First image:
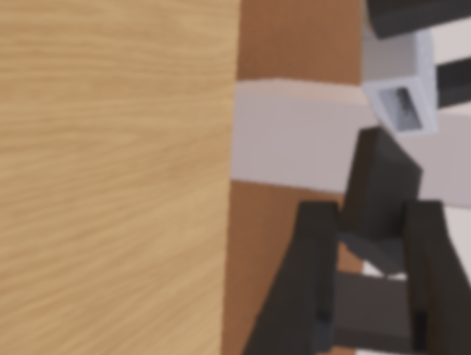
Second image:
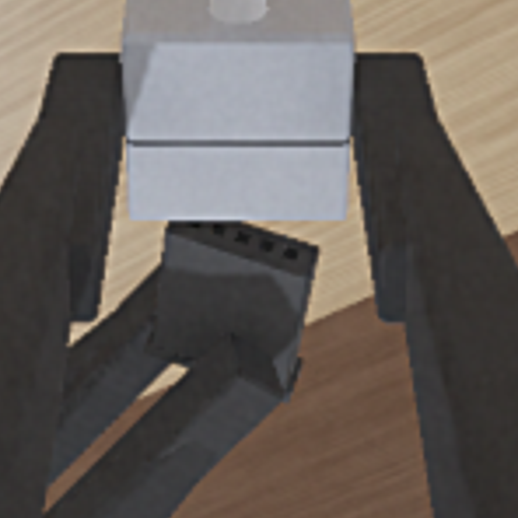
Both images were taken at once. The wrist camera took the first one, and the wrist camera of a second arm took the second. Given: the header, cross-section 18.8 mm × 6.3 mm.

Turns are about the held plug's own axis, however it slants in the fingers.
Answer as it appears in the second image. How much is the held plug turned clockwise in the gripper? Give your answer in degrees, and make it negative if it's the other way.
31
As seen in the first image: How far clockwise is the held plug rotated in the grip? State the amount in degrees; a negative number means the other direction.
-31
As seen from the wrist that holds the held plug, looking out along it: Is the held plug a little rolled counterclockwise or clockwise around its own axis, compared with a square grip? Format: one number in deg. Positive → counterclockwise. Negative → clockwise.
31
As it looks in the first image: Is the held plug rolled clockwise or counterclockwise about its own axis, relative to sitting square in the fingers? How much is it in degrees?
counterclockwise, 31°
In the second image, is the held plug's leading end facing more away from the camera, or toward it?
toward
